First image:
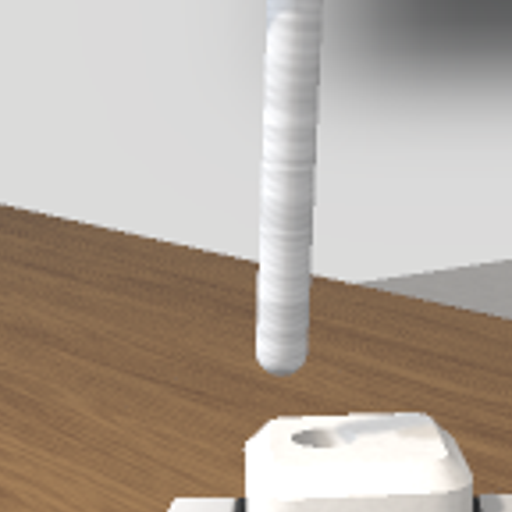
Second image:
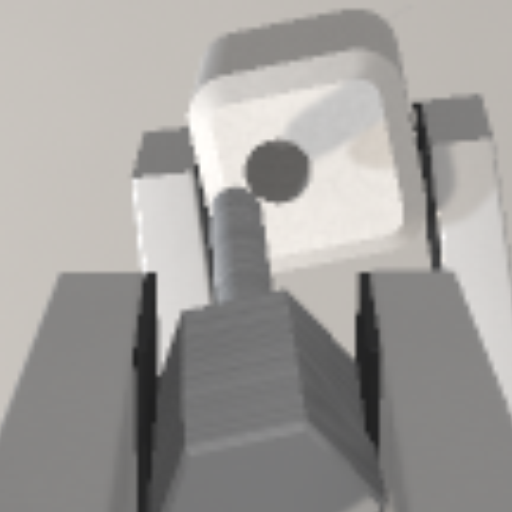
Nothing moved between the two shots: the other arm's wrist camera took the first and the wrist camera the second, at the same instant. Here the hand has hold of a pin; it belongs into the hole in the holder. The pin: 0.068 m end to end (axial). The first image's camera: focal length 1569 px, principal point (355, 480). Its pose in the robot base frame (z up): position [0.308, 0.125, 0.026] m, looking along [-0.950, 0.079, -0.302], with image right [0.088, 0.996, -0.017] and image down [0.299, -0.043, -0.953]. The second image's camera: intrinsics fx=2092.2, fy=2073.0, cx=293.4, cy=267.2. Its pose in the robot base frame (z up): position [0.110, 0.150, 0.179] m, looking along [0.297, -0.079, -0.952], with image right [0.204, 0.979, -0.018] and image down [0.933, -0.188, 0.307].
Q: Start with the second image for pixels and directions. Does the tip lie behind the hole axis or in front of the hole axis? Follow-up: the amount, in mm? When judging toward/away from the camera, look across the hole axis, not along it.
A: 1.8 mm behind
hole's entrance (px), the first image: (324, 437)
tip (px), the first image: (280, 374)
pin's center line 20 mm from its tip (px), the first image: (288, 163)
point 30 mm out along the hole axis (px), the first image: (317, 122)
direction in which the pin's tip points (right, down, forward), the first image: [-0.05, 0.94, 0.34]
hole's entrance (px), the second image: (278, 171)
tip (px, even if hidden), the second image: (235, 204)
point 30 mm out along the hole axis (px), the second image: (270, 270)
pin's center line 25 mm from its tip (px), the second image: (244, 296)
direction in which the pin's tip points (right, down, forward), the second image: [-0.06, -0.34, 0.94]
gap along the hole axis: 6.6 mm
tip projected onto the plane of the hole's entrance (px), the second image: (238, 184)
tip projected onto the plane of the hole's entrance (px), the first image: (282, 440)
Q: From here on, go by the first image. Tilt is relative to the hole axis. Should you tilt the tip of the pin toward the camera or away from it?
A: toward
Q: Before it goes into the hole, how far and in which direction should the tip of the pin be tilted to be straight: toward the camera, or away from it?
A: 2° toward the camera
